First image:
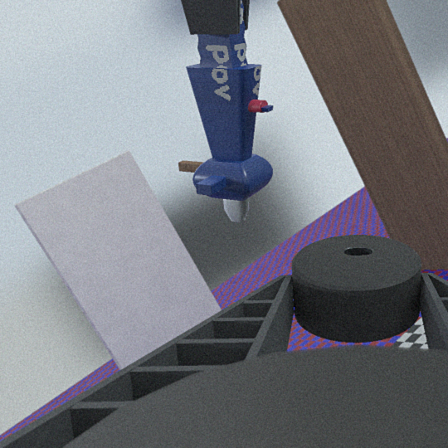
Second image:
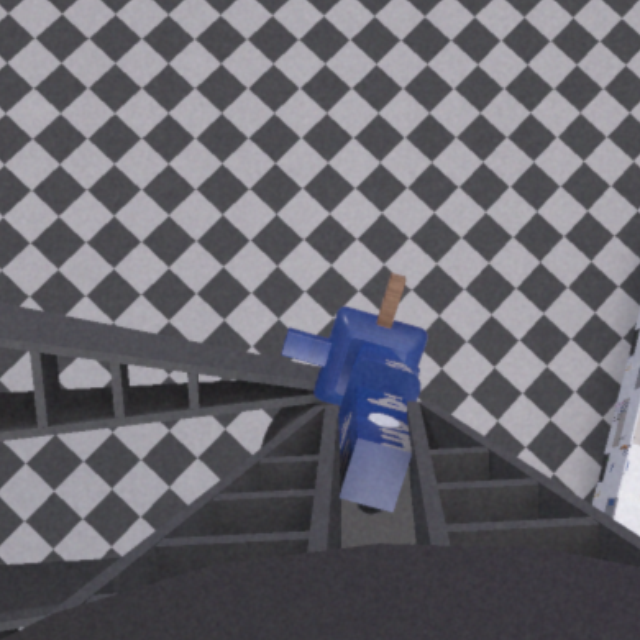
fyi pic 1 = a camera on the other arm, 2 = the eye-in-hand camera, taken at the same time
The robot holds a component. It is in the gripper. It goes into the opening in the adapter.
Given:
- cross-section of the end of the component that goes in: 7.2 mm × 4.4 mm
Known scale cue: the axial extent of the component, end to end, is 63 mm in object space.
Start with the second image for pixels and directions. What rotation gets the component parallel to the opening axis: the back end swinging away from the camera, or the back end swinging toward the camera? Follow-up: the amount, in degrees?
0.0°

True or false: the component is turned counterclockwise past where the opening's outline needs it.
False

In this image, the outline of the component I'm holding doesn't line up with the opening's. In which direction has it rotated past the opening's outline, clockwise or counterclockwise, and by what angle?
Clockwise, 19.2°.

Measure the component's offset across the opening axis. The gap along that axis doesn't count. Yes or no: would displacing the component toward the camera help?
No

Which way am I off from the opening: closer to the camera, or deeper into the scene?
Closer to the camera.

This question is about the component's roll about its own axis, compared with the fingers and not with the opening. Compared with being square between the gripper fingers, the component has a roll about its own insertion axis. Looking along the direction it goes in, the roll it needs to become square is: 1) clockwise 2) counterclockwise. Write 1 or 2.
2

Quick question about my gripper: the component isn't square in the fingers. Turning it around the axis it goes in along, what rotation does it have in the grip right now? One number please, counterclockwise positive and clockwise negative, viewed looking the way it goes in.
-19.2°
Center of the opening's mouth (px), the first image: (358, 251)
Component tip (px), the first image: (237, 220)
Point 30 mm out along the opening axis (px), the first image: (357, 149)
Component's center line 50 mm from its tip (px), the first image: (221, 35)
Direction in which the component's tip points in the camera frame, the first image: [0.01, 0.93, 0.37]
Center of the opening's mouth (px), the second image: (371, 495)
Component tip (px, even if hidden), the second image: (369, 342)
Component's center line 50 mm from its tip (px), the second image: (373, 439)
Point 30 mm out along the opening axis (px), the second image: (373, 564)
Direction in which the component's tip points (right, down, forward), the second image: [-0.03, -0.23, 0.97]
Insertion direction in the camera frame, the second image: [-0.03, -0.23, 0.97]
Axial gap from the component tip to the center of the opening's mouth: 9.5 mm
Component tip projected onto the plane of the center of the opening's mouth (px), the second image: (368, 328)
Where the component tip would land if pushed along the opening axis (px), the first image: (240, 251)
